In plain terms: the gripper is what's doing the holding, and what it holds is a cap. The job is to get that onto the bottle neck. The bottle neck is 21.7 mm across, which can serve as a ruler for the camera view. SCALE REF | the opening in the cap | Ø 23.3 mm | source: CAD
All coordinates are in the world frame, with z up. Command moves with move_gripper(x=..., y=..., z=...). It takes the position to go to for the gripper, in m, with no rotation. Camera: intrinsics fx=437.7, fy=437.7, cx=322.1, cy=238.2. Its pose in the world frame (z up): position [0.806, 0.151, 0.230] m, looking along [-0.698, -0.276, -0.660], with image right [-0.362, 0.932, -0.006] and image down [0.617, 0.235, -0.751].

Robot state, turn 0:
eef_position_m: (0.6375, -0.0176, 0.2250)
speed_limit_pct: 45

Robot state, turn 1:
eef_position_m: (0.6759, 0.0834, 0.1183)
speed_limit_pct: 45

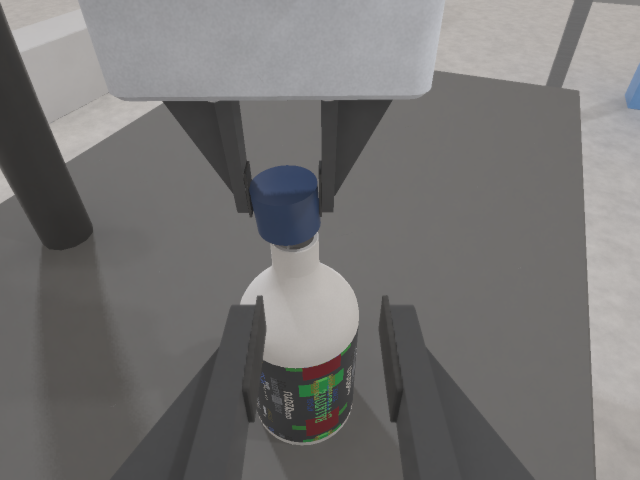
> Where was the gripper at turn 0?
(0.6375, -0.0176, 0.2250)

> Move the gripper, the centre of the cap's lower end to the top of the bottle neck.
move_gripper(x=0.6745, y=0.0846, z=0.1110)

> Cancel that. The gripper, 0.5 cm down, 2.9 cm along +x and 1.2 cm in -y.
move_gripper(x=0.7049, y=0.0714, z=0.1133)
